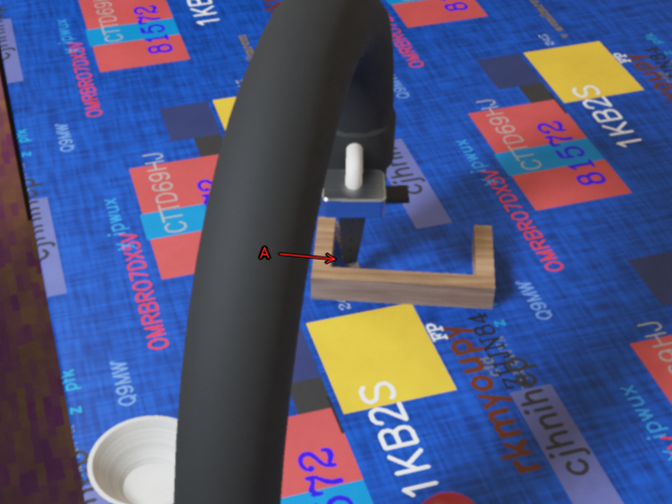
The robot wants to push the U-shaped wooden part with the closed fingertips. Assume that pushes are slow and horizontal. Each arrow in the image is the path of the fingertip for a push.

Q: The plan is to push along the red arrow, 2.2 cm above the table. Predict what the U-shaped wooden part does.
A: It slides along with almost no turn.

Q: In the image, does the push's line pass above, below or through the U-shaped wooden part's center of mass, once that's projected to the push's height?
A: Through it

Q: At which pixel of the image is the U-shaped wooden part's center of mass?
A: [402, 272]

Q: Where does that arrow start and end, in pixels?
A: From [279, 253] to [334, 259]
